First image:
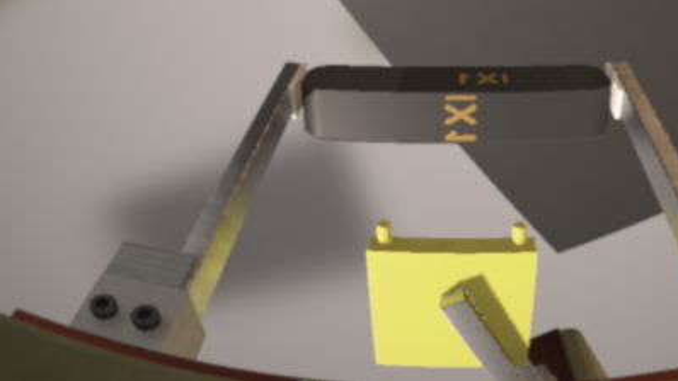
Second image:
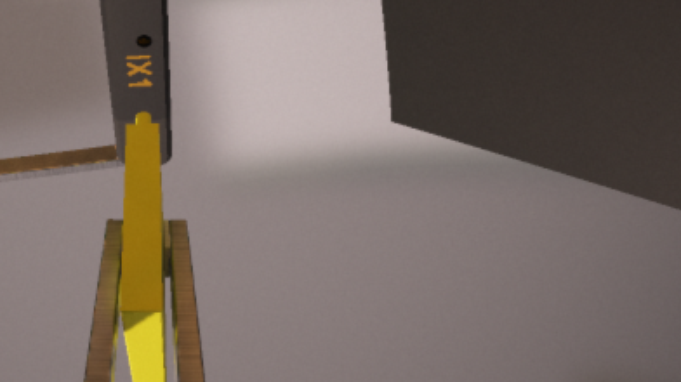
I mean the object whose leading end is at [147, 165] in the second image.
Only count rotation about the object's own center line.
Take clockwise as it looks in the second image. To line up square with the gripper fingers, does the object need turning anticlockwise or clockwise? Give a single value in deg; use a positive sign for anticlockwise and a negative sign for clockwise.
-3

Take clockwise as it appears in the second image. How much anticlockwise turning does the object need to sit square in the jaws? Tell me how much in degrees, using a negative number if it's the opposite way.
-3

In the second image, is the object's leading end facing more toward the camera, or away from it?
away

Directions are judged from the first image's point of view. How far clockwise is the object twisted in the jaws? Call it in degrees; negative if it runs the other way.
3
